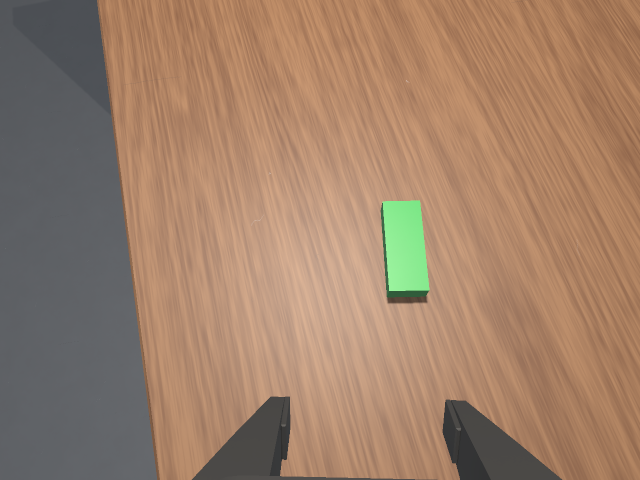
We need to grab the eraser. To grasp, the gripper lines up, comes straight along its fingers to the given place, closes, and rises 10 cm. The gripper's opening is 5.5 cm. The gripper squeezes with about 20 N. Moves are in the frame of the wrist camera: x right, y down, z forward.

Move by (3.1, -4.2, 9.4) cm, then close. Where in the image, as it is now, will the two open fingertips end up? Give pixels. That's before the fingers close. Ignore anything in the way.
(357, 277) and (459, 279)

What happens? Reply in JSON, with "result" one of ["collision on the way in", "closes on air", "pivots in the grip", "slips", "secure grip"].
{"result": "closes on air"}
